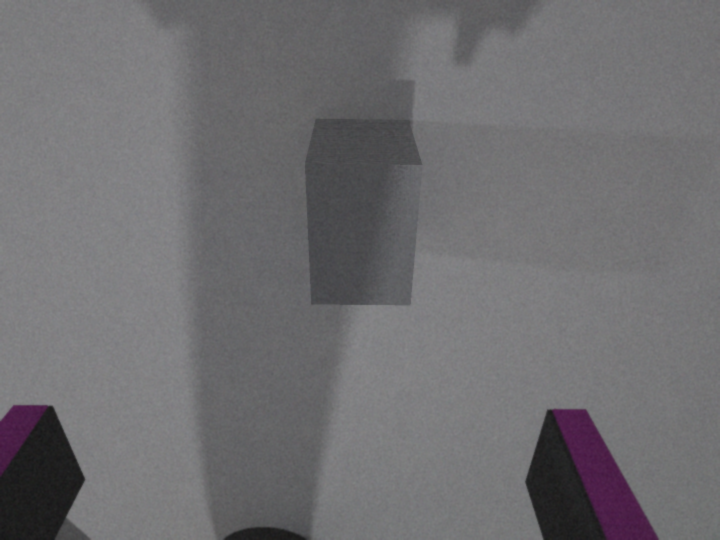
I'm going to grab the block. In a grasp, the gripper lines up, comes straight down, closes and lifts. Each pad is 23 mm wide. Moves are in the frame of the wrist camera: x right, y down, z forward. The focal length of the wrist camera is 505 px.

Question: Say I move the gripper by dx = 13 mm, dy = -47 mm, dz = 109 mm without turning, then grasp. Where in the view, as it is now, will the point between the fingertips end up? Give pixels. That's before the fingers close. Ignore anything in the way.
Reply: (363, 246)

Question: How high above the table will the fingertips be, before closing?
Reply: 63 mm

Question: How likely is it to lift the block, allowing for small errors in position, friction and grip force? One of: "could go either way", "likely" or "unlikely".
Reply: could go either way

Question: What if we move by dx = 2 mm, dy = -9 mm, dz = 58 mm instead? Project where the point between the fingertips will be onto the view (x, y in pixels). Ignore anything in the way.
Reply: (328, 355)

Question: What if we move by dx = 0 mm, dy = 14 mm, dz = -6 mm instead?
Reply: (300, 525)

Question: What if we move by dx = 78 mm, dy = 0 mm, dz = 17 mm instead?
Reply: (630, 421)

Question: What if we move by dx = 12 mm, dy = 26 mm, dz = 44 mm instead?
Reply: (360, 481)

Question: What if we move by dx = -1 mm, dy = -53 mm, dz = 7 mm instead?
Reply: (305, 201)

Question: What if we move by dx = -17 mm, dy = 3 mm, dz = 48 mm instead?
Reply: (265, 399)

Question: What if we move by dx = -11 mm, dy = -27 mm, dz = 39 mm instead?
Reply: (281, 305)
